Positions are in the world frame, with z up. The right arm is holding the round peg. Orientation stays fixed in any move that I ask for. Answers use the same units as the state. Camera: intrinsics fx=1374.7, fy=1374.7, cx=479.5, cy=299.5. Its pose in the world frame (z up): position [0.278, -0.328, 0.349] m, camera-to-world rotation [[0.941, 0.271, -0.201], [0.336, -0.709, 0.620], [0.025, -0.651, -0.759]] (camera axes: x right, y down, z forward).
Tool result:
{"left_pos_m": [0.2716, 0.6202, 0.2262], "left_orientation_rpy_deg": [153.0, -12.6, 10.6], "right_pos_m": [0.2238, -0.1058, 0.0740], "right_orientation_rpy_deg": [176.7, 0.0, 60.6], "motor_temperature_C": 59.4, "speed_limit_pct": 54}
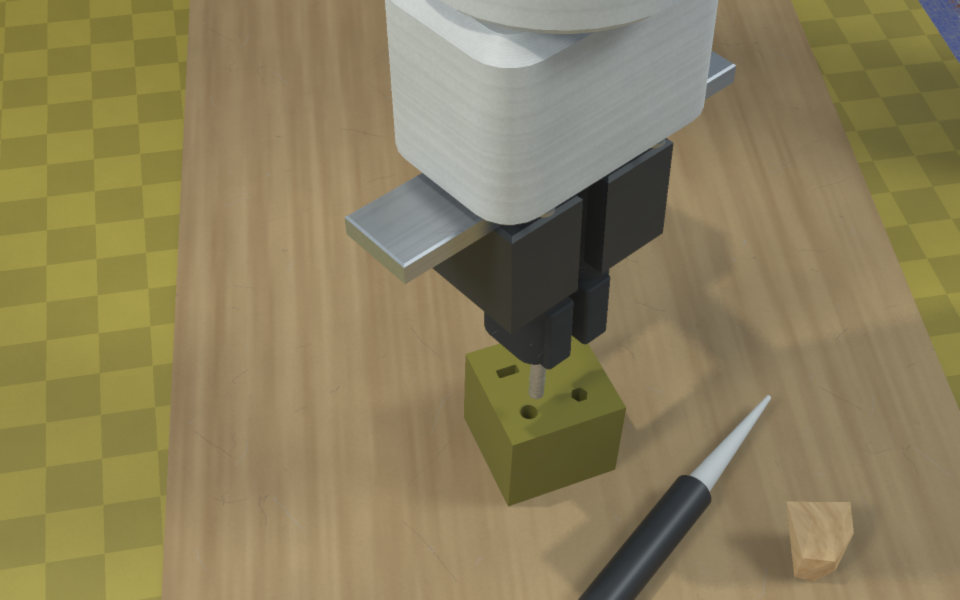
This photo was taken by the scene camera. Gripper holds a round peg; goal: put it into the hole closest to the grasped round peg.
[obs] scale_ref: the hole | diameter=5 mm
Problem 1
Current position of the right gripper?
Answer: [0.2238, -0.1058, 0.0740]
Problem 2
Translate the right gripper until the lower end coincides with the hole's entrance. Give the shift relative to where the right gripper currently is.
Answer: [-0.0019, 0.0014, -0.0108]
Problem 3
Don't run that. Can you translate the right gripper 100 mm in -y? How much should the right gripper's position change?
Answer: [0.0000, -0.1000, 0.0000]
